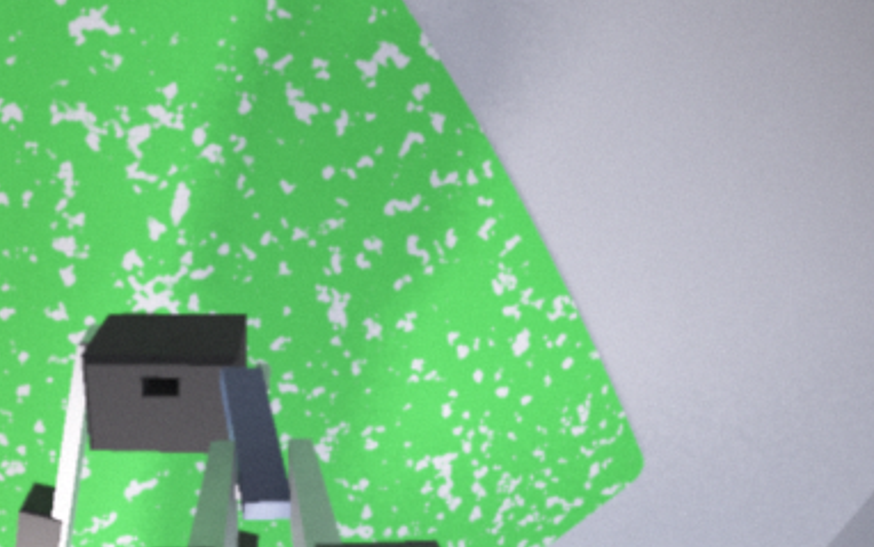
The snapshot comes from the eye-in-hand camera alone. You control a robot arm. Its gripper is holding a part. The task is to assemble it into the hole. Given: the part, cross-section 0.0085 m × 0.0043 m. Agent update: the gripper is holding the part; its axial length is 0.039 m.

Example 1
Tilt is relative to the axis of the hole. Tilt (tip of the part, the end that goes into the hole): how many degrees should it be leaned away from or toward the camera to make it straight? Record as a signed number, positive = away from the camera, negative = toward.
13°

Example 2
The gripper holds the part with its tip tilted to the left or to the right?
The tip is tilted to the left.

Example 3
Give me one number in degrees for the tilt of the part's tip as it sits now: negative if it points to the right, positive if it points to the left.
+15°

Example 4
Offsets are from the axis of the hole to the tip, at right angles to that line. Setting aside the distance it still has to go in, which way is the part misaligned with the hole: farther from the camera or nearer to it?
Nearer

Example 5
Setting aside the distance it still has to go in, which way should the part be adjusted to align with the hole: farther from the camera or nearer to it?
Farther

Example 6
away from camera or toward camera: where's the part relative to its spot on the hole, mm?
toward camera, 19.9 mm

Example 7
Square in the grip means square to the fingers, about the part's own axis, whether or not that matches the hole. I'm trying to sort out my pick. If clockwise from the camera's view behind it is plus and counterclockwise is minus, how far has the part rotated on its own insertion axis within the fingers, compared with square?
8°

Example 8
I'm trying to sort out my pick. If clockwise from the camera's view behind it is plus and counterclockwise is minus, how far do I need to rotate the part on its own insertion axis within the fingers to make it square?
-8°

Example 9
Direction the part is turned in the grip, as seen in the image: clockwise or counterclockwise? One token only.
clockwise

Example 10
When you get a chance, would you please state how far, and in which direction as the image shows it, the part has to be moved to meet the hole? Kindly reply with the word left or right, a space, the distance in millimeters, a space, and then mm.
left 16.8 mm
